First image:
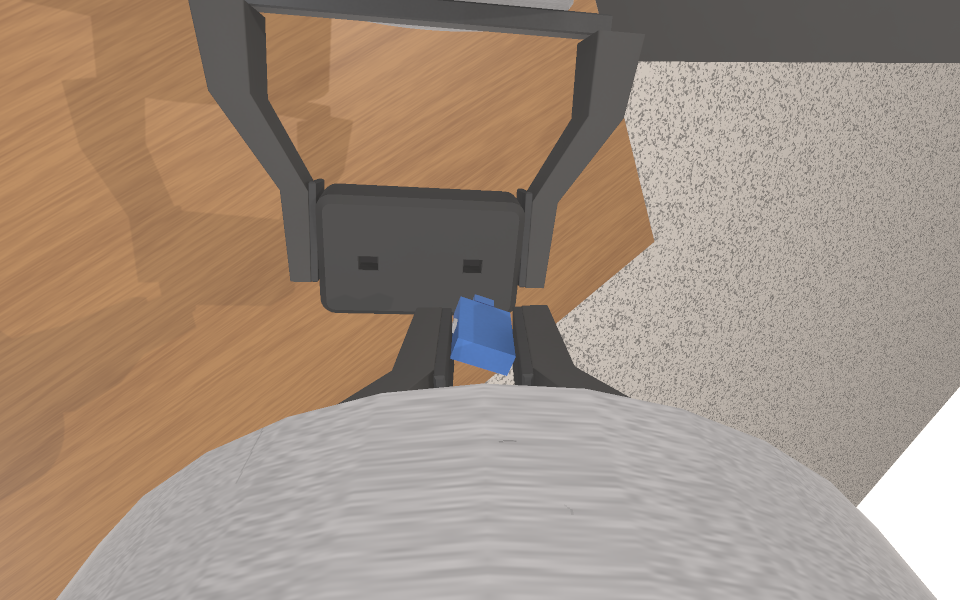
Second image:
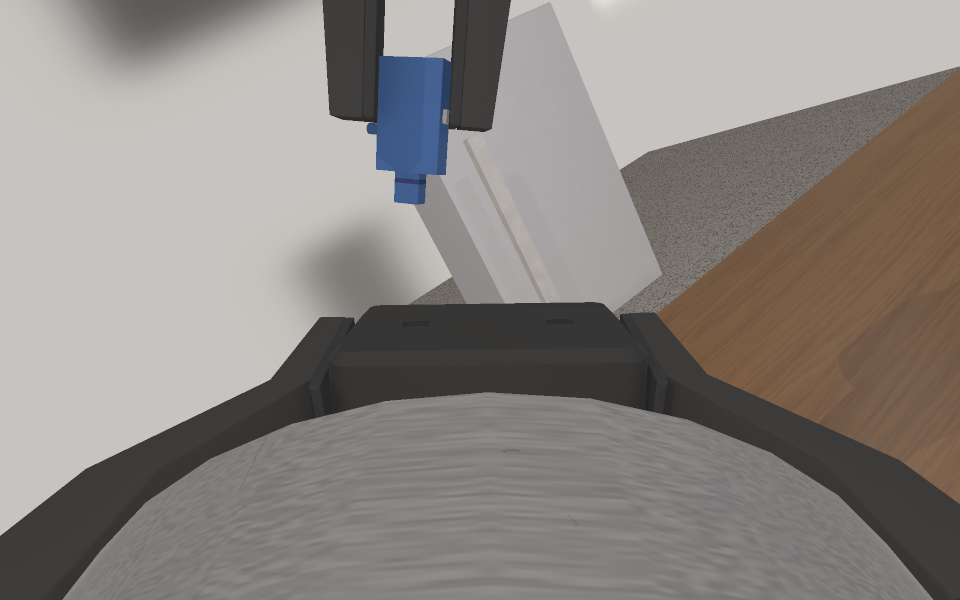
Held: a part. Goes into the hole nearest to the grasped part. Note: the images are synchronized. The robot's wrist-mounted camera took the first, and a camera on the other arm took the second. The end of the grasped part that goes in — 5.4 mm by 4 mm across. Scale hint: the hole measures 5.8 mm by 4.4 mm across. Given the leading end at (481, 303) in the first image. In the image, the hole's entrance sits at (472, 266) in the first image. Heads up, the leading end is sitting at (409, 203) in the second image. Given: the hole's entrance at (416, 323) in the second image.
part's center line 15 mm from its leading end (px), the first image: (482, 329)
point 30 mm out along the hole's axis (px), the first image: (482, 308)
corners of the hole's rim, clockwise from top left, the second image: (404, 320), (429, 320), (427, 325), (401, 326)
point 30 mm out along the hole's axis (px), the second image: (409, 187)
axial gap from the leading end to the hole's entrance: 27 mm
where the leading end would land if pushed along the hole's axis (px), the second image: (415, 323)
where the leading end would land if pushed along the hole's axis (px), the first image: (472, 266)

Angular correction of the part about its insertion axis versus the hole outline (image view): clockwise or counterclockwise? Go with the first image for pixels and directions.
counterclockwise

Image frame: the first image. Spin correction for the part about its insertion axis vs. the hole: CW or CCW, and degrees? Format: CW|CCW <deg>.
CCW 16

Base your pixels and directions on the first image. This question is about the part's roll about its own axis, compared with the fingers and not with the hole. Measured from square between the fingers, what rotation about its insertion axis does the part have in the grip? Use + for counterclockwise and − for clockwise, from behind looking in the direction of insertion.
-21°

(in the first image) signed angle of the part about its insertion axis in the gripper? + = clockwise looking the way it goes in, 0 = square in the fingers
+21°

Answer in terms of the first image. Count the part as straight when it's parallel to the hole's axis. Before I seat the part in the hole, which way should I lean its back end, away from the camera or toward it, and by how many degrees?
Away from the camera, by 2 degrees.

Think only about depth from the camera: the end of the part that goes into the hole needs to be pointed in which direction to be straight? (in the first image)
Toward the camera

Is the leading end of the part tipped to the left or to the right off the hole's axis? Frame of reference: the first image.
right

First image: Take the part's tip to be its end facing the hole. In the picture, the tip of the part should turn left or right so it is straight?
left
